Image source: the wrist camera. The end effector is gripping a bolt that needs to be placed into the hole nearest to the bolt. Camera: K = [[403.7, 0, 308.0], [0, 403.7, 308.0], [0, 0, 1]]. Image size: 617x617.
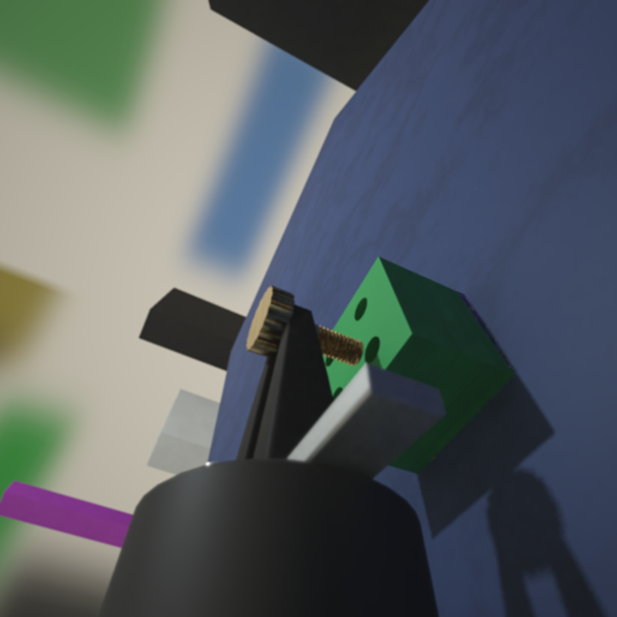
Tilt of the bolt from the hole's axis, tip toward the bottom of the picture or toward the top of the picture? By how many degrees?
0°

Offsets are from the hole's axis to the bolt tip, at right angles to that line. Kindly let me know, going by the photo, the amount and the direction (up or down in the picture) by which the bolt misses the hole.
Down, 3.3 mm

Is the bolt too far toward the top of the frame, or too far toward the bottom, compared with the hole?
Too far toward the bottom

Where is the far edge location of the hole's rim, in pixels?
(366, 347)

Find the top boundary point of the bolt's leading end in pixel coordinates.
(361, 341)

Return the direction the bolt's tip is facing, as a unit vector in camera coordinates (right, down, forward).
[0.90, 0.35, 0.26]

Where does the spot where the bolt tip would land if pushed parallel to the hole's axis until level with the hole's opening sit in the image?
(369, 358)
